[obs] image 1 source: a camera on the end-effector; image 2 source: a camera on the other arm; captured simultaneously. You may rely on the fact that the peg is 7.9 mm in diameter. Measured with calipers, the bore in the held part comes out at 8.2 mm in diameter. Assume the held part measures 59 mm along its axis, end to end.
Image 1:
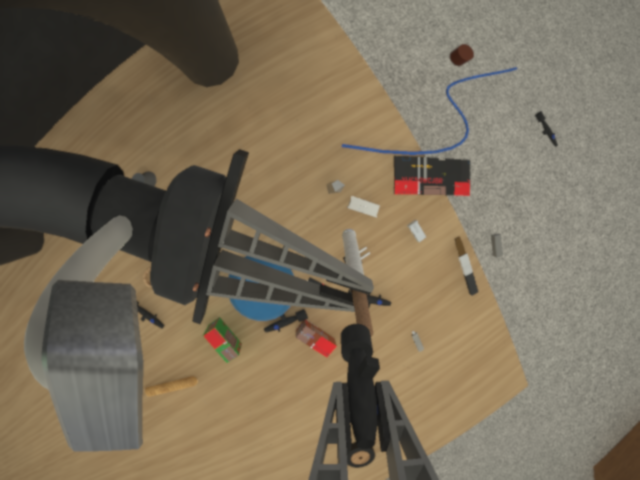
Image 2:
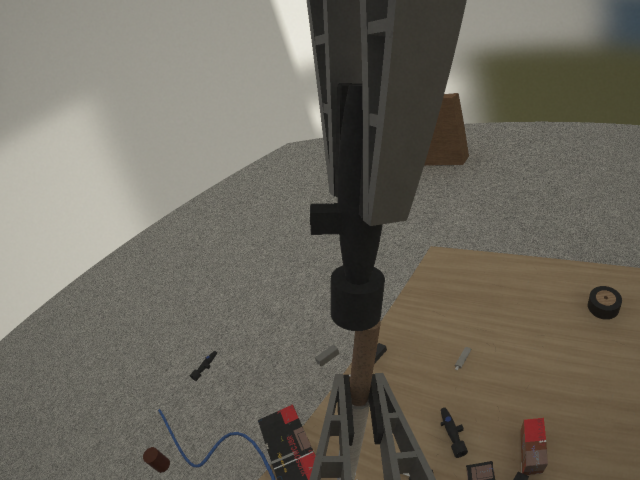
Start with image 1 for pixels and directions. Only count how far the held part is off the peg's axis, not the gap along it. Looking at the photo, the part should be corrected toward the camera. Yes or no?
No

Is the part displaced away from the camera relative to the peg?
No

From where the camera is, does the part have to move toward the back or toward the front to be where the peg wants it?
back

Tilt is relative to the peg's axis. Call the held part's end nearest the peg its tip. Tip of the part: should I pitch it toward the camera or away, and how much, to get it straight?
Toward, 2°

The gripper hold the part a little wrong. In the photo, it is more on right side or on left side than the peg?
Left side
